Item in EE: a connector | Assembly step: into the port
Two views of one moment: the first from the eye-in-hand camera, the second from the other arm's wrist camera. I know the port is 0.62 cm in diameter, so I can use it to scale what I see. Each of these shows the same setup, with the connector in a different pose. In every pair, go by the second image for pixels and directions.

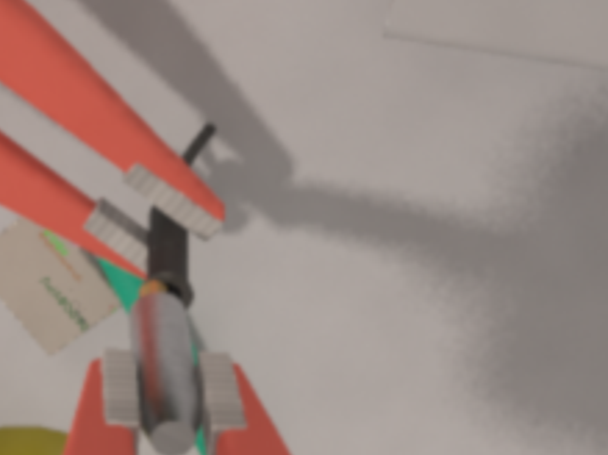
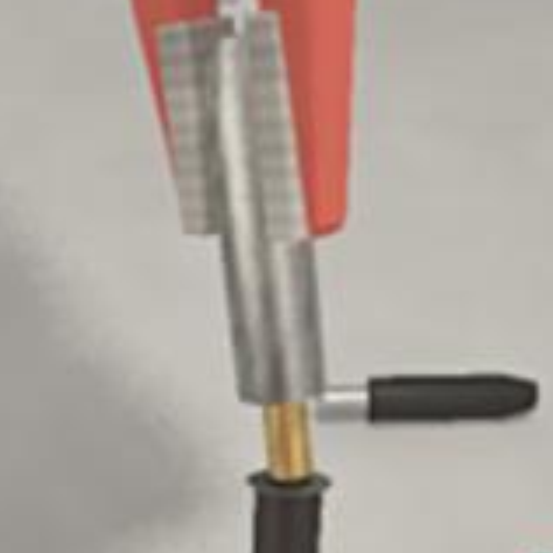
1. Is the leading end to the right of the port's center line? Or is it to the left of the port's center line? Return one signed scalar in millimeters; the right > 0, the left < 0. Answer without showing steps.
0.3

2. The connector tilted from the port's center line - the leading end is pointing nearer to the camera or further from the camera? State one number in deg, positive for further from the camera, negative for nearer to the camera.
1

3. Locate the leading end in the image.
(291, 477)

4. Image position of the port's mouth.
(289, 481)

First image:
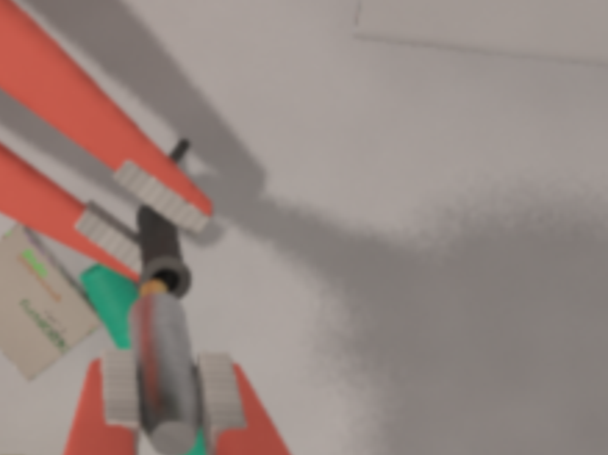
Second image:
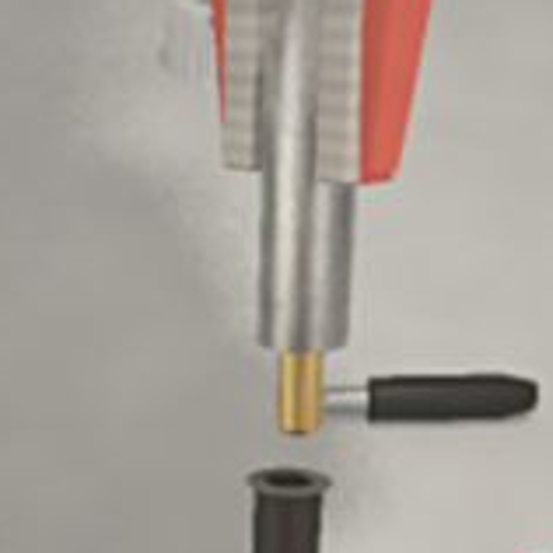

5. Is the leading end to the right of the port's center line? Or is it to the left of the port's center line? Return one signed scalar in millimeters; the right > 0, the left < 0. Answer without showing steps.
0.8

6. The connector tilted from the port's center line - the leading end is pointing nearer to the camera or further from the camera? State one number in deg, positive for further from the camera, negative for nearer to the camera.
1

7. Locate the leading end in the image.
(298, 430)

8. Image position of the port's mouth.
(289, 481)
